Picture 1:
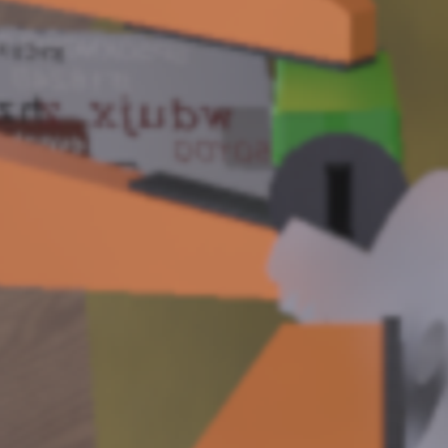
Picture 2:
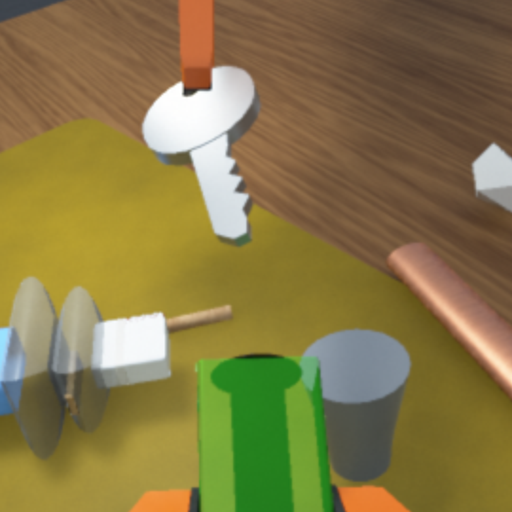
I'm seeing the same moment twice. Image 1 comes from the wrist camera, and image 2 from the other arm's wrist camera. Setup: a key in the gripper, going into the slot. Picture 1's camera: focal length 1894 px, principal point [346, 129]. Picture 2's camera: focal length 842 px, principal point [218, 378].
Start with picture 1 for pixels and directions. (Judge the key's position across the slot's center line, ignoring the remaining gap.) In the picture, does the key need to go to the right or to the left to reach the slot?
It needs to go to the right.
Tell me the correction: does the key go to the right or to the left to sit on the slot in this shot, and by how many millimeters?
To the right, 5.0 millimeters
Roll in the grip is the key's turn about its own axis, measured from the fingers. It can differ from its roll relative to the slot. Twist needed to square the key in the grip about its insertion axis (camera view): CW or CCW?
CCW
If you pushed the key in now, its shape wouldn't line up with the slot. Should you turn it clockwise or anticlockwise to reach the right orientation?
Turn it anticlockwise.
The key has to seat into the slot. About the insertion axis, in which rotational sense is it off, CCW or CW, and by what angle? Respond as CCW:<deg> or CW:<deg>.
CW:22
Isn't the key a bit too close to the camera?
Yes
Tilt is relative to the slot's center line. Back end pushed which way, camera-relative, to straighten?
Away from the camera.
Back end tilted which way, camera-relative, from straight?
Toward the camera.
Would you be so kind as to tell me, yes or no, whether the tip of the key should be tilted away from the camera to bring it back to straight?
No
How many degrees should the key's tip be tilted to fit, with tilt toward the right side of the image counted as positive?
15°
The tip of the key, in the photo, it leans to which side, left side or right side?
left
